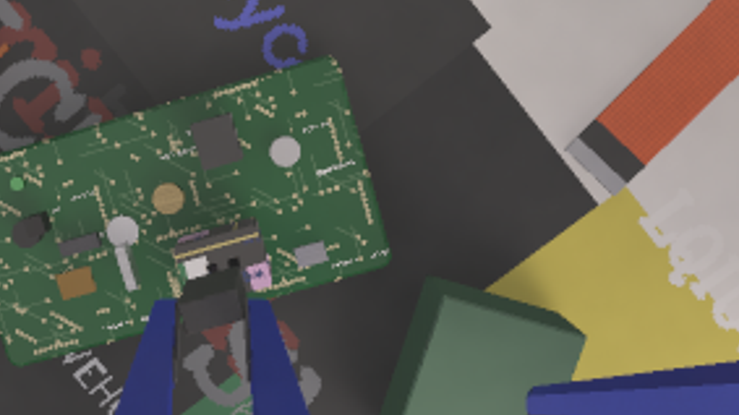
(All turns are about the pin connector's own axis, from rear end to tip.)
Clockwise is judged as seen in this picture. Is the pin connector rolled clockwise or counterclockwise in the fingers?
Counterclockwise
